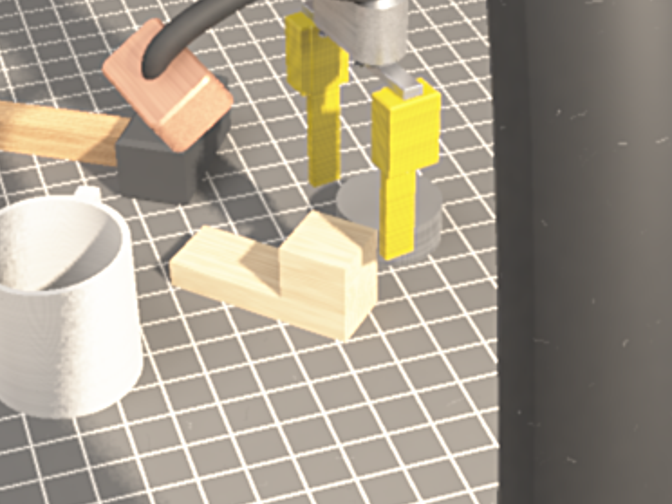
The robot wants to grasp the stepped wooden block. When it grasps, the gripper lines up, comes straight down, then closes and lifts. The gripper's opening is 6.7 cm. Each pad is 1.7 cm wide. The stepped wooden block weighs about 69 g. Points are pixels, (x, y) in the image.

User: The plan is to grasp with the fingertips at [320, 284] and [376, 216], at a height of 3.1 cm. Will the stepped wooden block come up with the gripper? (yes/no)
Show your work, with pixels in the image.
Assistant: Way in: a finger hits the stepped wooden block at [305, 254].
Answer: no
